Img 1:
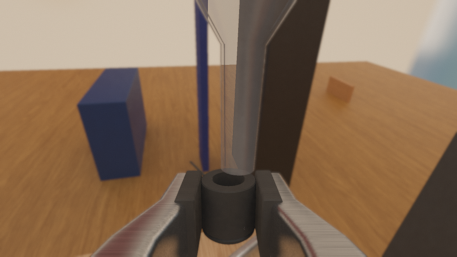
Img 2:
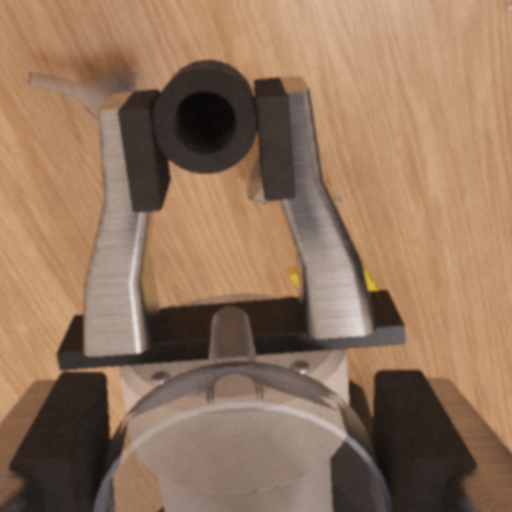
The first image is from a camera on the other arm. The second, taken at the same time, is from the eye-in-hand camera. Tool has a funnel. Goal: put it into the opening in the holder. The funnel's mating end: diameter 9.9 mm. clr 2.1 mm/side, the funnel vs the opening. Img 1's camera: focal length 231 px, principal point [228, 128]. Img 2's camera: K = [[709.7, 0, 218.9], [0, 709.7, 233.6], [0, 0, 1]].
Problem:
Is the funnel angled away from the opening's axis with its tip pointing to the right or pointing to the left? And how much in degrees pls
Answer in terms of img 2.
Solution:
2° left

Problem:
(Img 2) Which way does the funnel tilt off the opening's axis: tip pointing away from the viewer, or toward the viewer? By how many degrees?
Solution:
0°

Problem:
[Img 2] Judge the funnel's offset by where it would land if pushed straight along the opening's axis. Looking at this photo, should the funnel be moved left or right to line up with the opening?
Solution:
It should be moved left.

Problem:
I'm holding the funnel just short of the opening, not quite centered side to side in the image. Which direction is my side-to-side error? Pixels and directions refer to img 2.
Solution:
Rightward.

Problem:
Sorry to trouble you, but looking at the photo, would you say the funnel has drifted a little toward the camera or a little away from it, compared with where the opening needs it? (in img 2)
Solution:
away
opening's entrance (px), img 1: [228, 178]
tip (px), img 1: [237, 168]
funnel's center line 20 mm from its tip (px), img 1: [241, 84]
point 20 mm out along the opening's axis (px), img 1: [228, 133]
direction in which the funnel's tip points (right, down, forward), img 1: [-0.03, 0.97, 0.22]
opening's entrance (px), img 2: [204, 123]
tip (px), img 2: [230, 323]
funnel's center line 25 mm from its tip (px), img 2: [234, 384]
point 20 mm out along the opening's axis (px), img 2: [200, 140]
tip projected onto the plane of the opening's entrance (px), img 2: [231, 284]
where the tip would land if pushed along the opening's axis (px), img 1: [236, 243]
